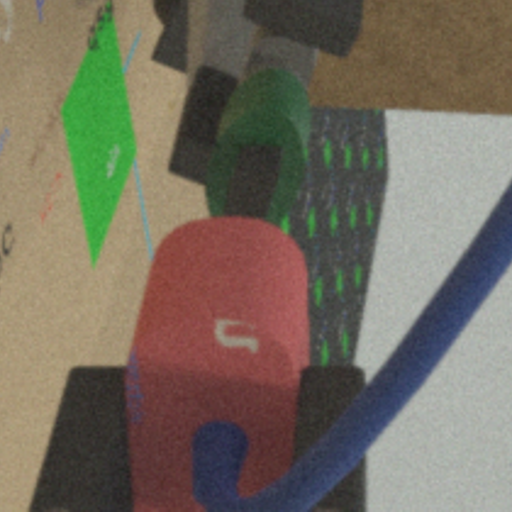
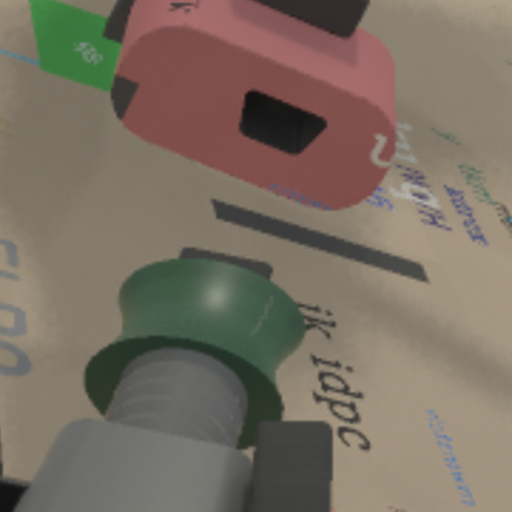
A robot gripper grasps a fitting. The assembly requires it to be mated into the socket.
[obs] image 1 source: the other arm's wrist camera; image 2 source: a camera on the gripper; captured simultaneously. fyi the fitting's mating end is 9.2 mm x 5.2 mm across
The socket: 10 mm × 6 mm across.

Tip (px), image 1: (249, 200)
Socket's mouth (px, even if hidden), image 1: (238, 331)
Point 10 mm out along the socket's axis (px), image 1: (247, 270)
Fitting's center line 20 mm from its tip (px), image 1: (264, 129)
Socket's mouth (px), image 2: (278, 124)
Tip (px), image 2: (224, 276)
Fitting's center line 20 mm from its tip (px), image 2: (181, 399)
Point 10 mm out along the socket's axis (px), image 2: (274, 173)
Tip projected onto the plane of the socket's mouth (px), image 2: (243, 124)
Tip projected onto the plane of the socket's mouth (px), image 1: (223, 360)
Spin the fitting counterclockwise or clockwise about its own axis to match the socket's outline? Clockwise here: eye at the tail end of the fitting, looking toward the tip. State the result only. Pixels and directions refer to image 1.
Clockwise
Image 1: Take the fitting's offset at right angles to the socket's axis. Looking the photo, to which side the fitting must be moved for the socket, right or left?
Right
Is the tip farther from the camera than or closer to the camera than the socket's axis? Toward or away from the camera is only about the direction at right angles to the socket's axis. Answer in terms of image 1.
Farther
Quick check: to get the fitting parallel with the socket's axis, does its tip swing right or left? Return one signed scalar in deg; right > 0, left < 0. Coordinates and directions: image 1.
1.4
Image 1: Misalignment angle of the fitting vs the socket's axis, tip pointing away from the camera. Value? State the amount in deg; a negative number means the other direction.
-7.4
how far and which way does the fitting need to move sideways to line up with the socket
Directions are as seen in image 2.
3.9 mm right
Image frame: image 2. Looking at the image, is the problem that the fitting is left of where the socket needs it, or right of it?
It's left of it.
